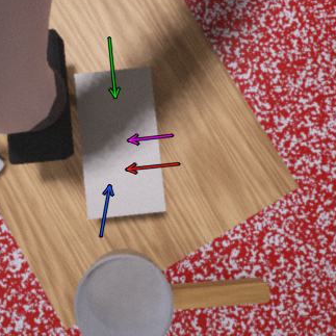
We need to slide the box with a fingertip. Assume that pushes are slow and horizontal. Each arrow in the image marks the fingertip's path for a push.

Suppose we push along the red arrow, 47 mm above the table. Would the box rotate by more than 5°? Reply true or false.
true

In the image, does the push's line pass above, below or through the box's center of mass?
Below it

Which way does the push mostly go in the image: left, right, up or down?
left

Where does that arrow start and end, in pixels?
From (178, 163) to (127, 169)
